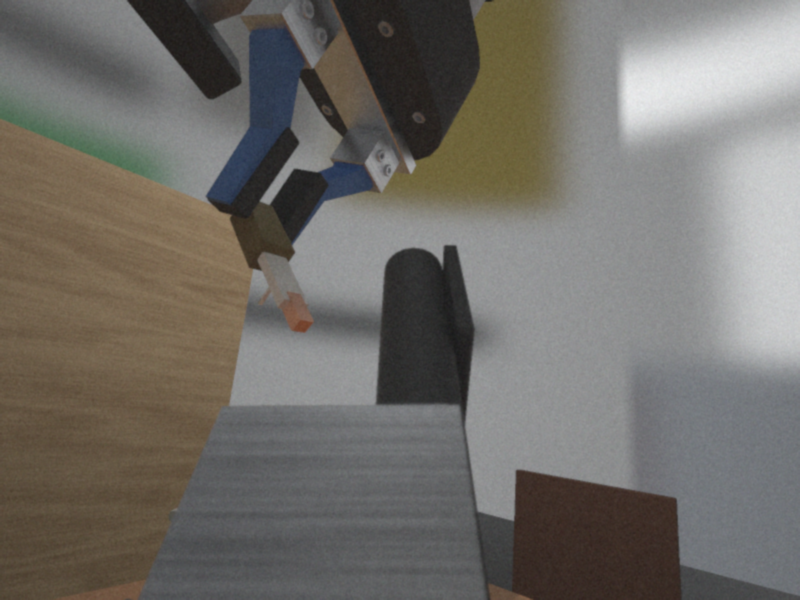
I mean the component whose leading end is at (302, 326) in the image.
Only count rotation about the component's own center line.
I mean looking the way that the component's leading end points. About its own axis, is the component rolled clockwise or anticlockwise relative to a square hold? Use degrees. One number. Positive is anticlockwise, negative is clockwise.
-25
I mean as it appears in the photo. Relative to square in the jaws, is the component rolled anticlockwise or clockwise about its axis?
Anticlockwise
